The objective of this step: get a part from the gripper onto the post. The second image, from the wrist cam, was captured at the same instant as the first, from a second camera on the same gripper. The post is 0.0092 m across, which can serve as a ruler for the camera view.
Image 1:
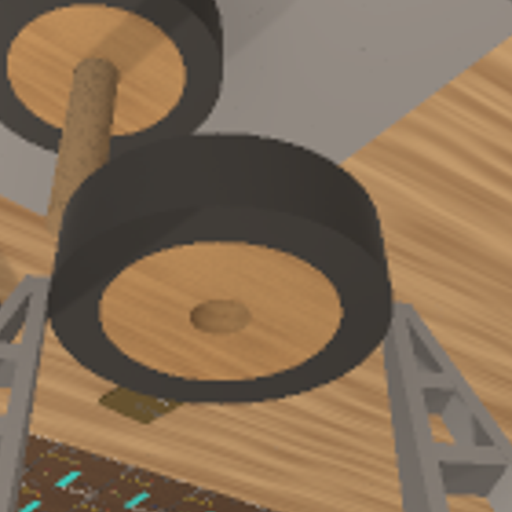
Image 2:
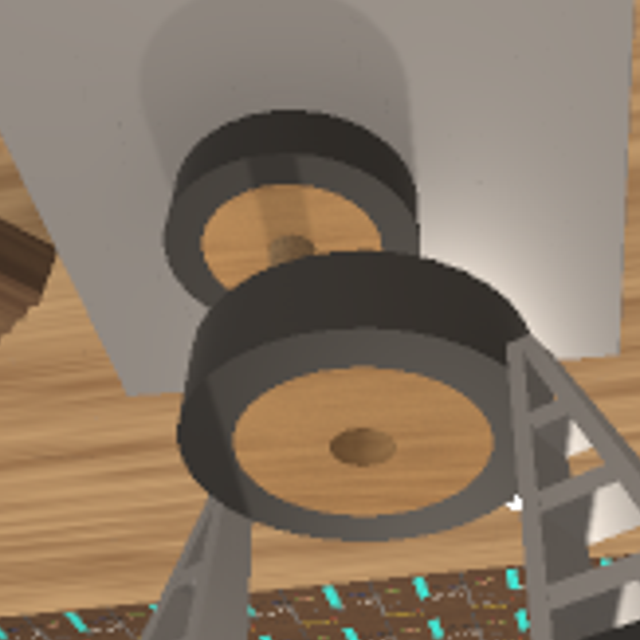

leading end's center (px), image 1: (220, 240)
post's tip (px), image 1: (71, 225)
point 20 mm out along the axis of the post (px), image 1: (54, 331)
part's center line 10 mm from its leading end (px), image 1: (220, 293)
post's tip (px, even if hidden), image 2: (278, 413)
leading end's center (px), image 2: (363, 365)
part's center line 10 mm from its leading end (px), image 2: (363, 422)
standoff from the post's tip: 5.8 mm
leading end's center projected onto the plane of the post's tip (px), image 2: (363, 334)
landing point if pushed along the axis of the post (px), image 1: (220, 211)
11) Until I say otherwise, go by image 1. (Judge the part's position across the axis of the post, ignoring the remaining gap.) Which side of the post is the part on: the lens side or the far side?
the lens side
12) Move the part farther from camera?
Yes
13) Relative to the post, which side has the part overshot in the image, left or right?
Right
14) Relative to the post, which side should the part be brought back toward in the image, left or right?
Left
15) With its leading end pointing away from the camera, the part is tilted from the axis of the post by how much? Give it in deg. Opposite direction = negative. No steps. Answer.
0
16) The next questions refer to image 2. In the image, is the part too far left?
No
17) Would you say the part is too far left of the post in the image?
No
